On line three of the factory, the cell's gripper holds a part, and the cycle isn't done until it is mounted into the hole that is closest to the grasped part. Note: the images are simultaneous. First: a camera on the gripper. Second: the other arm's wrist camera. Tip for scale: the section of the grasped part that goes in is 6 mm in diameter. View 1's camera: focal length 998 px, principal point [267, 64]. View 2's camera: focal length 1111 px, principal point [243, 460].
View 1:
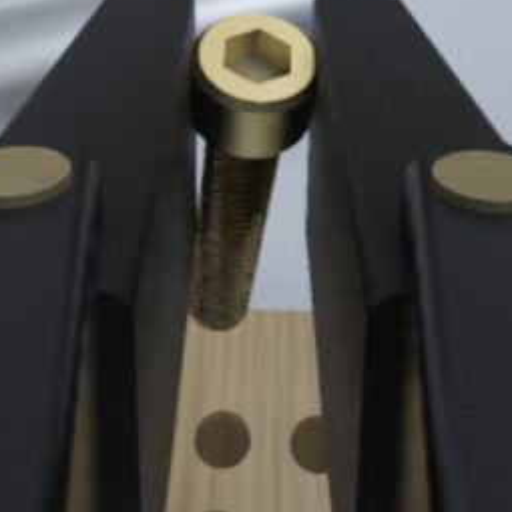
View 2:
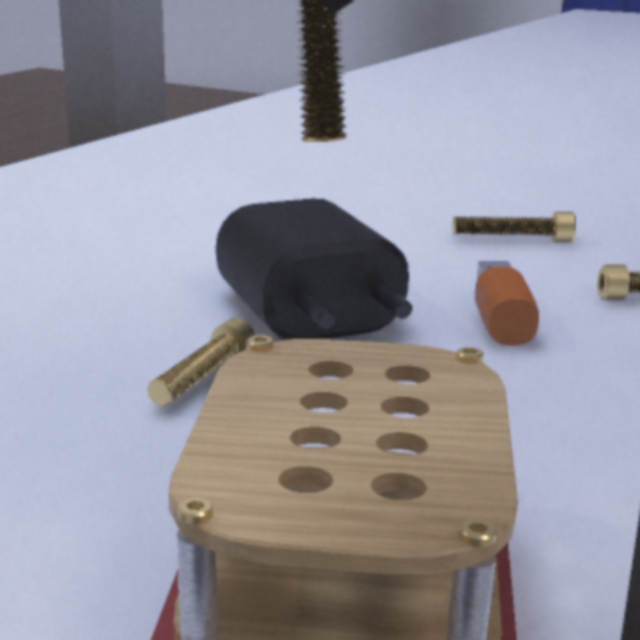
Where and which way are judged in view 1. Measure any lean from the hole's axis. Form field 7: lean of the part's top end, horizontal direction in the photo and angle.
Right, 6°
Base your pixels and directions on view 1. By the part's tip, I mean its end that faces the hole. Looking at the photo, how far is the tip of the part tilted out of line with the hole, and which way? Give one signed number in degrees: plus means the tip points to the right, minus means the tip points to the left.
-6°
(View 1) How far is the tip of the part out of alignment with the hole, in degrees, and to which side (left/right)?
6 degrees, left
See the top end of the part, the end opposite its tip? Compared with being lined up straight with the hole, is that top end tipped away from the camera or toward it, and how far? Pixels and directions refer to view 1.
Away from the camera, 4 degrees.
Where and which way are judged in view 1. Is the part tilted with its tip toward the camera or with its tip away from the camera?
It's tilted 4° with its tip toward the camera.
